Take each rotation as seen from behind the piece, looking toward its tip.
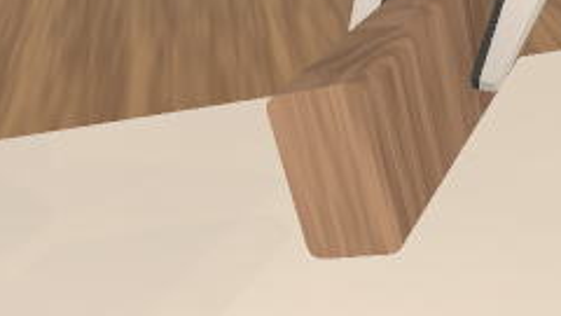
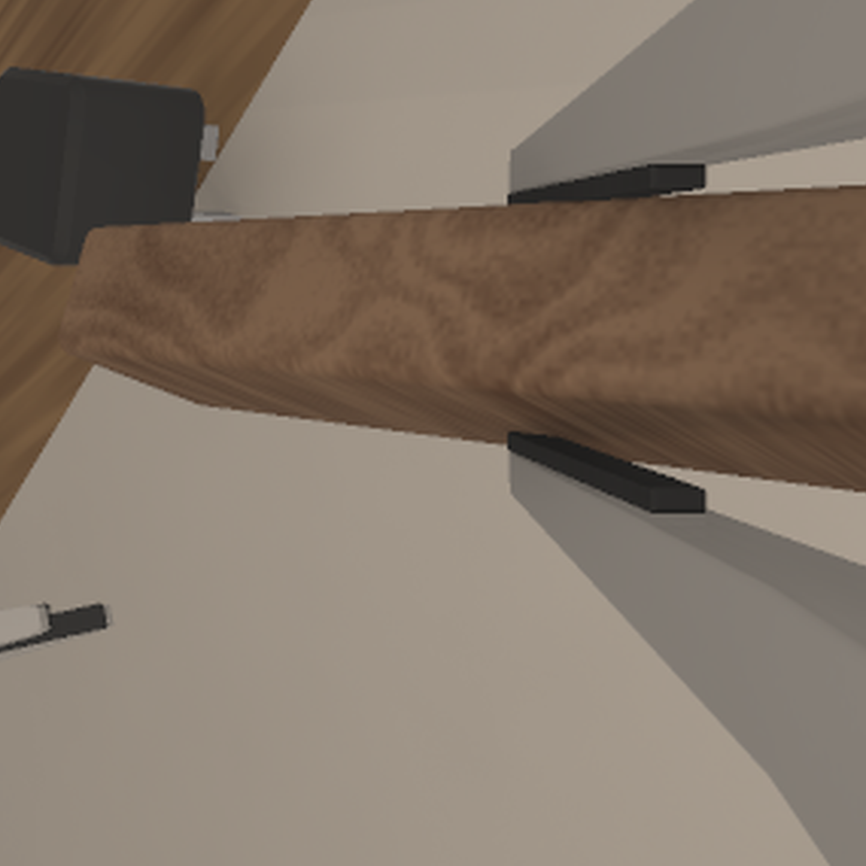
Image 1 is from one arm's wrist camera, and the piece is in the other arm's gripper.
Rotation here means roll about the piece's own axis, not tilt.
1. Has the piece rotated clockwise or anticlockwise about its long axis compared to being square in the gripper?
Clockwise

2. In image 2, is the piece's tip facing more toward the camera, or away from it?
Away
